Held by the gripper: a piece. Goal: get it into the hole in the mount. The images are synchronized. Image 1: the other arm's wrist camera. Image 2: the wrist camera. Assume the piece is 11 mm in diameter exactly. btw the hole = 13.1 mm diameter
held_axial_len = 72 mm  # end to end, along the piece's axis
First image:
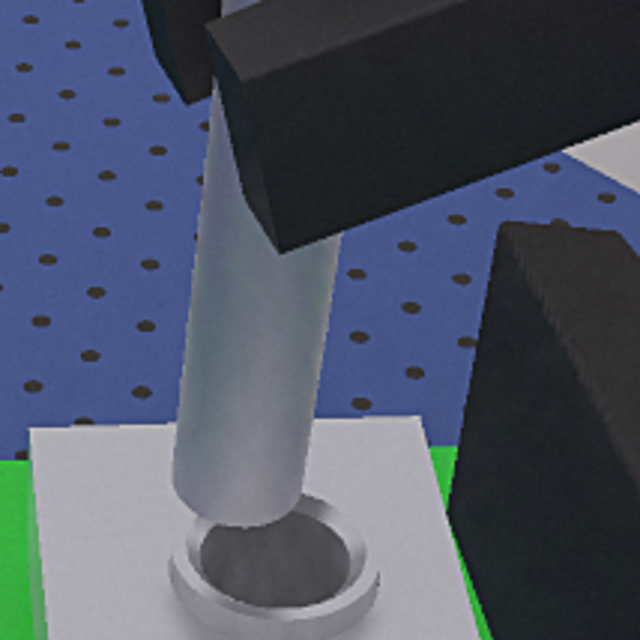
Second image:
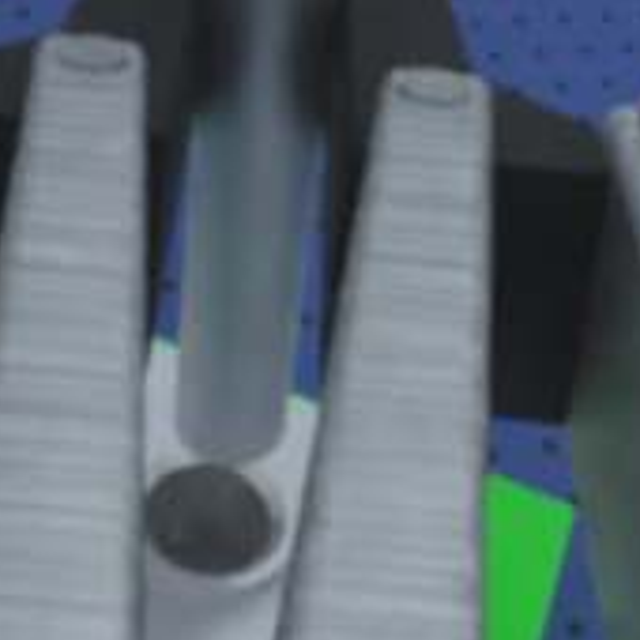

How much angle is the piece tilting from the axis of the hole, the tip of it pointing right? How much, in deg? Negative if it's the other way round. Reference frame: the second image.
6
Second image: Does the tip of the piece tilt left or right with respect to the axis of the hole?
right
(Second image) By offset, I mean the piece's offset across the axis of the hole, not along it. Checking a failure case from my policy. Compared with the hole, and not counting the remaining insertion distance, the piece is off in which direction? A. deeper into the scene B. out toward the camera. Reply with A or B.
A
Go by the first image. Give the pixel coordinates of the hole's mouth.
(275, 547)
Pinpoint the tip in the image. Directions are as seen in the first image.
(236, 478)
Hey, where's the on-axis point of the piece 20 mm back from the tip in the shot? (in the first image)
(259, 305)
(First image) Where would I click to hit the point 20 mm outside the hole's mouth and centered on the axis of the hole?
(290, 366)
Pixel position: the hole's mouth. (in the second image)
(209, 509)
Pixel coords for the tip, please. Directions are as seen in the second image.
(229, 420)
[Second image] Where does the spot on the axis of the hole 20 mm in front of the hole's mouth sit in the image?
(245, 377)
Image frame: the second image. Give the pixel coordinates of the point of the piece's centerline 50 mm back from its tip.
(269, 17)
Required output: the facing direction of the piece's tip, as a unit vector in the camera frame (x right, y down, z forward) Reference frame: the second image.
[-0.08, 0.80, 0.59]
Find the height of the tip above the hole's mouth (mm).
8.8 mm
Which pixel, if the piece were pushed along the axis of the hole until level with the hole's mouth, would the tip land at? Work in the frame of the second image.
(214, 476)
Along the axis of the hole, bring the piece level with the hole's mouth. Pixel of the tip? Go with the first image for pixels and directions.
(231, 556)
